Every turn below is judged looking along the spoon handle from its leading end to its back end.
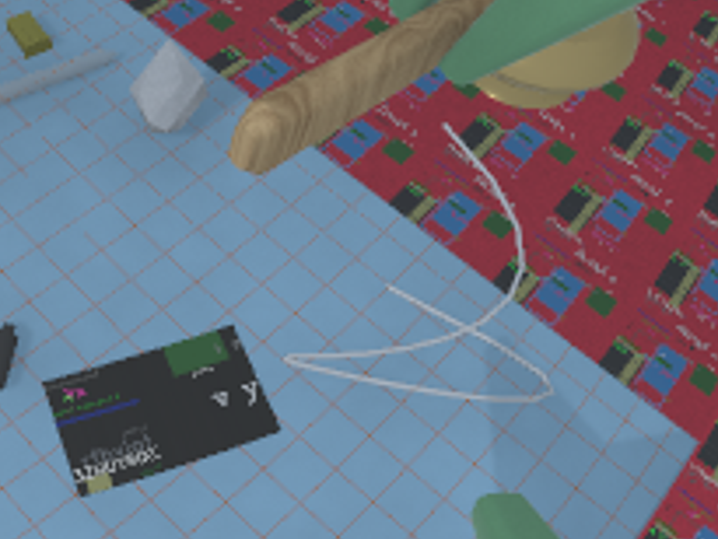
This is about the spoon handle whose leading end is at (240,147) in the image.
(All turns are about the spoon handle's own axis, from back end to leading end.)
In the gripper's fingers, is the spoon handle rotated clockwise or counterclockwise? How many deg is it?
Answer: counterclockwise, 18°
